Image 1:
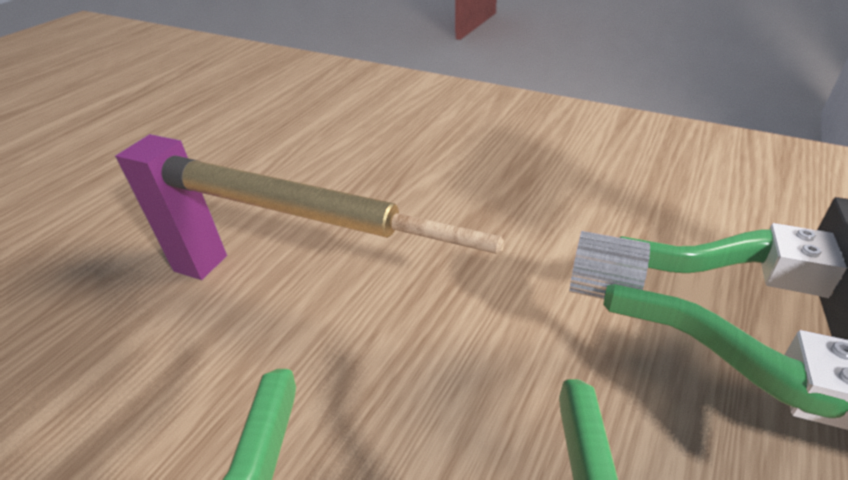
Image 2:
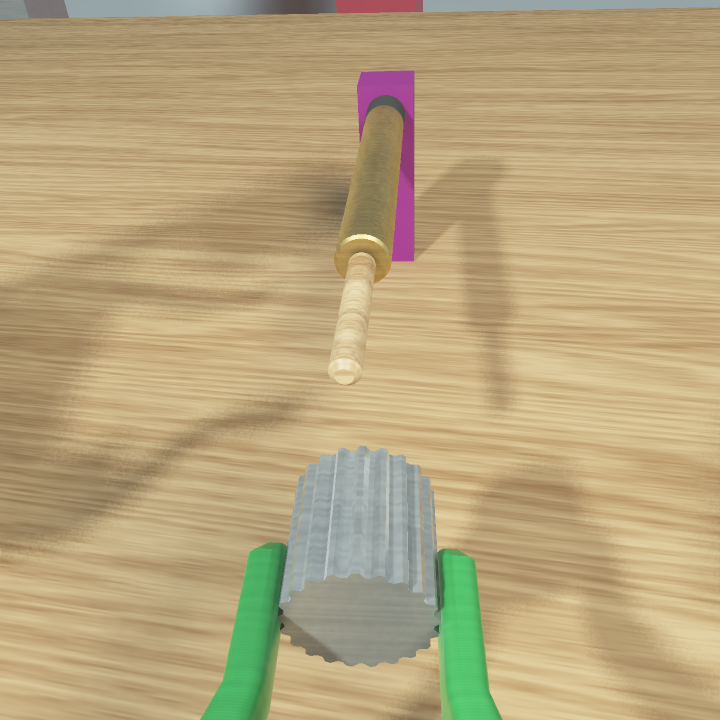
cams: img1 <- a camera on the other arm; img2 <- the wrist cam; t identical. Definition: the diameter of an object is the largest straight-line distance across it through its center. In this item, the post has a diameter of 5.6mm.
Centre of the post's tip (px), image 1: (502, 246)
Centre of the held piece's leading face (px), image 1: (575, 261)
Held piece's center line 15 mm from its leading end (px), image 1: (626, 271)
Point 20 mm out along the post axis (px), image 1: (568, 261)
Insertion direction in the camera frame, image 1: [-0.92, -0.21, 0.33]
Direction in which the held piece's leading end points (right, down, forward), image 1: [-0.93, -0.19, 0.30]
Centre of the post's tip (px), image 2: (344, 376)
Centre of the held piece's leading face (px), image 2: (364, 495)
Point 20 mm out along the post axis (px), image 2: (329, 467)
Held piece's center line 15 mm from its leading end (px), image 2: (360, 590)
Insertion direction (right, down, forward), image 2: [0.08, -0.60, 0.79]
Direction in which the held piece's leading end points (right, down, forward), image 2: [0.04, -0.60, 0.80]
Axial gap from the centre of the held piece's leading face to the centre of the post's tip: 21.6 mm
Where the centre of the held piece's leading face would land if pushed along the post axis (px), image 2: (374, 395)
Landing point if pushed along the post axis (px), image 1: (506, 245)

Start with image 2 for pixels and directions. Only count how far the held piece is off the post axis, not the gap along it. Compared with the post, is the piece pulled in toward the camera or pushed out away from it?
Pushed out

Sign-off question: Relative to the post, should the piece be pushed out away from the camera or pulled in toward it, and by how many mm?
In toward the camera, 3.0 mm

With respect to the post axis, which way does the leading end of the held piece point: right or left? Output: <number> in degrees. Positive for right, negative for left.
-2

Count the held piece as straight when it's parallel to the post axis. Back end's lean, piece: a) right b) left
a

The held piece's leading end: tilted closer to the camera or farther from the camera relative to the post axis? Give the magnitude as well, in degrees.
0 degrees
